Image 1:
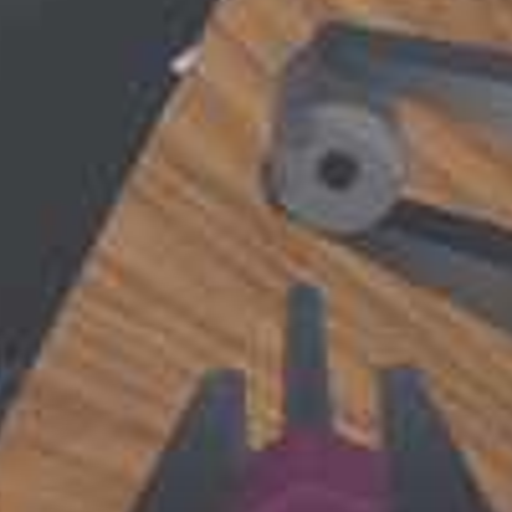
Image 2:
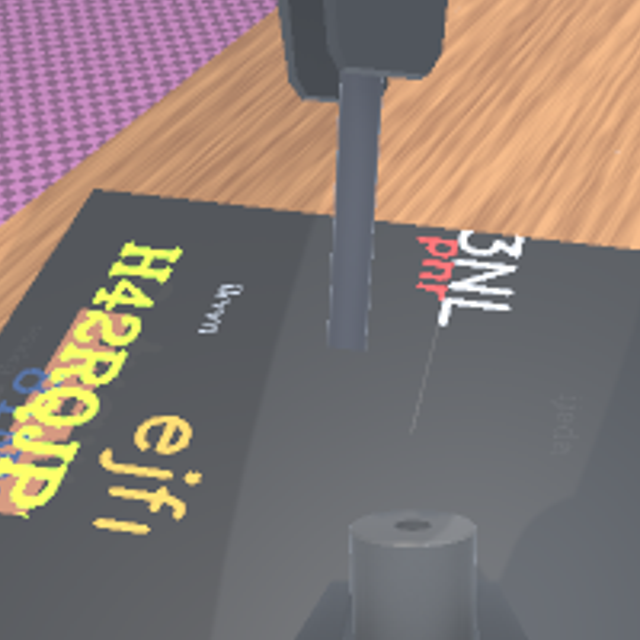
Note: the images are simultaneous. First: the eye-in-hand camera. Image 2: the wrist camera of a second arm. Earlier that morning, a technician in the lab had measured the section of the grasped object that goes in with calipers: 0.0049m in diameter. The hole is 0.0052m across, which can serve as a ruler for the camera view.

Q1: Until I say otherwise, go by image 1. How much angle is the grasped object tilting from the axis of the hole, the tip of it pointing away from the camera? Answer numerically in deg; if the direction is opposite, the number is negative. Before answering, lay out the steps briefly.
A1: Tip at (303, 302)
30 mm back along its center line: (307, 419)
If it were straight, that would be at (301, 445)
The difference has a component of 26.0 px closer to the camera
At about 9.12 px/mm, that's 26.0 / 9.12 = 2.9 mm
Its tail end leans asin(2.9 / 30) = 6° that way, so its tip points farther from the camera
Answer: 6
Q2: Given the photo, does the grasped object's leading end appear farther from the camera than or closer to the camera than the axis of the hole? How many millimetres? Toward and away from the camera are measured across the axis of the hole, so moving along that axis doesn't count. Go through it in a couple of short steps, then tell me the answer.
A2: Image 1: tip at (303, 302), hole at (337, 170)
Image 2: tip at (346, 348), hole at (412, 525)
Let g be the gap along the axis, d the offset away from image 1's camera, and s the offset to the right in image 1
s ≈ -4.4 mm
In image 1 it looks 14.4 mm out along the axis: 0.35 g + 0.94 d + 0.04 s = 14.4
In image 2 it looks 22.3 mm out along the axis: 0.96 g - 0.1 d - 0.25 s = 22.3
Solving: g = 22.8 mm, d = 7.0 mm
Answer: Farther, 7.0 mm
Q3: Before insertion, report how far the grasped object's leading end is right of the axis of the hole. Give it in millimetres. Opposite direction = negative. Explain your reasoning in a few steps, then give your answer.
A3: Tip at (303, 302), hole at (337, 170)
Gap along the axis ≈ 22.8 mm
Pushed straight in, it lands at (304, 223)
Its miss has a component of 34.6 px left
Scale that way ≈ 7.9 px/mm
Offset = 34.6 / 7.9 = 4.4 mm
Answer: -4.4
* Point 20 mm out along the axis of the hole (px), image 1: (340, 234)
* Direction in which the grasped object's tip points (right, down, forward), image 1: [-0.07, -0.45, 0.89]
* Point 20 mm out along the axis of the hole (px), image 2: (411, 371)
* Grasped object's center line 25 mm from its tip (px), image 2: (359, 120)
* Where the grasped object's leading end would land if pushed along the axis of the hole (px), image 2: (353, 522)
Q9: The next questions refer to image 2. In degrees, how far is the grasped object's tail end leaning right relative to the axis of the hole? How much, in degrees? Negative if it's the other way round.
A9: 6
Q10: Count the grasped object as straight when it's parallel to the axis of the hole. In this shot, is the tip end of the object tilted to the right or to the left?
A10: It's tilted to the left.
